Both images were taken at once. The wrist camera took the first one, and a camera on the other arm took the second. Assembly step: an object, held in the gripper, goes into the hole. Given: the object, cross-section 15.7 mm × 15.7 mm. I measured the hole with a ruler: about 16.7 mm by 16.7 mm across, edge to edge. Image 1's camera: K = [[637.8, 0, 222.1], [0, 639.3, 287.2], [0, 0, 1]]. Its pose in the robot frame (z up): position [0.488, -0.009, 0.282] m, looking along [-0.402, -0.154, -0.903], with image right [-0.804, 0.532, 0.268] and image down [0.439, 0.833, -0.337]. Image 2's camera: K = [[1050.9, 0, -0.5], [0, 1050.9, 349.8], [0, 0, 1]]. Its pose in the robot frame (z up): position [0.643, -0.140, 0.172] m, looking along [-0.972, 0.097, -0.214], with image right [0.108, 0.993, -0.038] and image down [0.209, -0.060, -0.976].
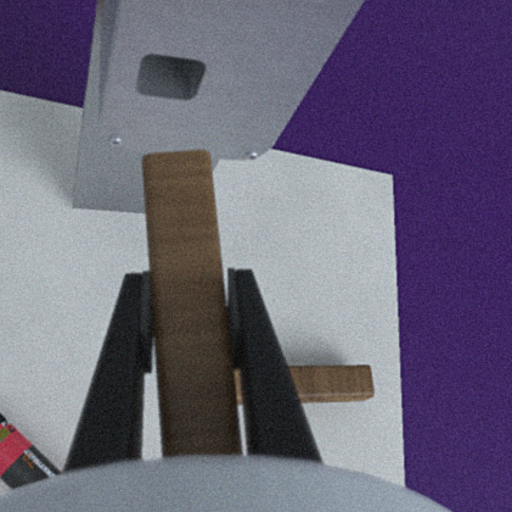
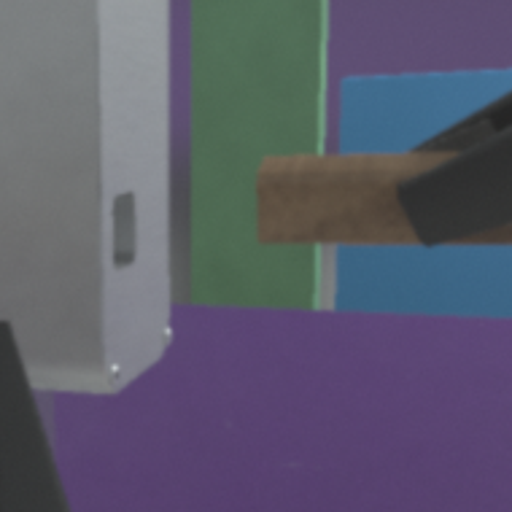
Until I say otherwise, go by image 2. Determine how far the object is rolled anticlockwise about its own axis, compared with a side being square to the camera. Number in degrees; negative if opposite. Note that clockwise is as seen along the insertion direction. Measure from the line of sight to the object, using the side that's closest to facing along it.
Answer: 19

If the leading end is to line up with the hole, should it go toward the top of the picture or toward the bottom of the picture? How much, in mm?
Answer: 6.8 mm down

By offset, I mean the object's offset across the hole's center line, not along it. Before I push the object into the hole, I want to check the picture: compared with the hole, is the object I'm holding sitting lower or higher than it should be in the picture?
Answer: higher

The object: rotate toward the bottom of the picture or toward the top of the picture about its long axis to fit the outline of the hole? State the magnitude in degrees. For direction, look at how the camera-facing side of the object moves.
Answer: 14 degrees up

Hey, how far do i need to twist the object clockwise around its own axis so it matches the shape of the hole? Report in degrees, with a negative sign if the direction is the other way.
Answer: 14

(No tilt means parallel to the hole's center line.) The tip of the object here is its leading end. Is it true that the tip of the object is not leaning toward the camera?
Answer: No

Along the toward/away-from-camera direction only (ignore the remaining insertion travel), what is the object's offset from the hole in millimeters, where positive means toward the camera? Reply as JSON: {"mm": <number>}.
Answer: {"mm": 1.0}

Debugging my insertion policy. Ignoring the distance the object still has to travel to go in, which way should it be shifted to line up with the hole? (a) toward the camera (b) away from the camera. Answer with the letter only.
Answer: b
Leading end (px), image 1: [177, 168]
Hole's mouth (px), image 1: [169, 78]
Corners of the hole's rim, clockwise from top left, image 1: [142, 52], [209, 61], [194, 101], [133, 94]
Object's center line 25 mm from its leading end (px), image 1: [185, 268]
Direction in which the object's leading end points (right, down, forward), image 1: [-0.10, -0.94, 0.32]
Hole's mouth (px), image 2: [124, 230]
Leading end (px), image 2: [262, 199]
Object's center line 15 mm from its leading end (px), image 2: [335, 199]
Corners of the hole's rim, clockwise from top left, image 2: [112, 196], [135, 190], [135, 262], [113, 272]
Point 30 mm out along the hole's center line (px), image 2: [258, 231]
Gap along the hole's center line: 30.8 mm
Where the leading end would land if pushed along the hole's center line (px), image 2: [123, 200]
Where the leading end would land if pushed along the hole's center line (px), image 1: [174, 60]
